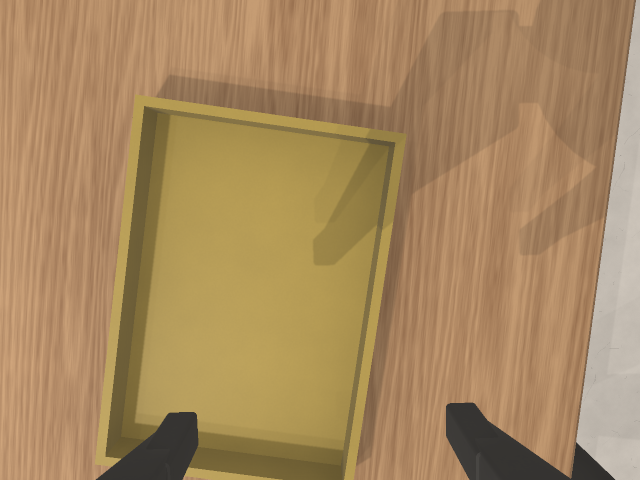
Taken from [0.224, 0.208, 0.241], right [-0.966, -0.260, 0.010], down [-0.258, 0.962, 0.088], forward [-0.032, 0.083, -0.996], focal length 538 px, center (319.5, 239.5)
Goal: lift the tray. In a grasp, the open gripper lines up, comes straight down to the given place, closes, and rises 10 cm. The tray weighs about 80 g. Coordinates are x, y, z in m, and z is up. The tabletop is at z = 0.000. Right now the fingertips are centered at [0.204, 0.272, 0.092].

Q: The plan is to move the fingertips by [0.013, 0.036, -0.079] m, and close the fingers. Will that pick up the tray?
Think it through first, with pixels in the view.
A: Open fingertips: [188, 418] and [351, 413]
Their height above the table: 0.013 m
Way in: a finger hits the tray at [364, 409].
Answer: No
